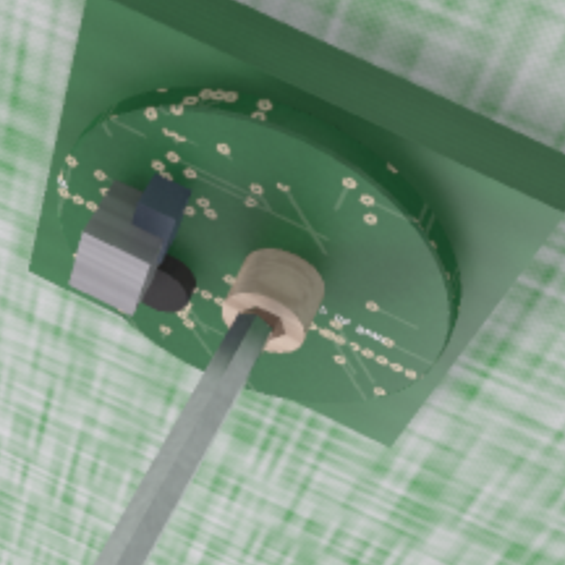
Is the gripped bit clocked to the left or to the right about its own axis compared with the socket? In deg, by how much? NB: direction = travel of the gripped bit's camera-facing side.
Right, 23.9°
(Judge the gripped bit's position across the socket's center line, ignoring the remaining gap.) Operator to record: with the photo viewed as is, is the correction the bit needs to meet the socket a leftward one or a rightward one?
Rightward
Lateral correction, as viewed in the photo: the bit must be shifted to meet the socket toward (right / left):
Right
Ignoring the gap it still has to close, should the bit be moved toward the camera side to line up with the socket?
No
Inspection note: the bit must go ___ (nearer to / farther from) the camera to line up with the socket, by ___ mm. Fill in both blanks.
Farther from, 1 mm
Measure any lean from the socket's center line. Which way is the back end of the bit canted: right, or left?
It's canted left.
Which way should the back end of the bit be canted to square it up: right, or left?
It should be canted right.
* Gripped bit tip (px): (255, 325)
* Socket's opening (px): (262, 323)
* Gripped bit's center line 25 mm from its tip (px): (145, 519)
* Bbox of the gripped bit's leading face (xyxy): [236, 311, 273, 338]
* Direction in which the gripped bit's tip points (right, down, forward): [0.45, -0.71, 0.54]
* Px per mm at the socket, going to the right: 9.6
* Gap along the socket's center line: 2 mm
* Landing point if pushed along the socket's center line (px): (260, 313)
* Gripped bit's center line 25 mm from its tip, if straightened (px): (158, 523)
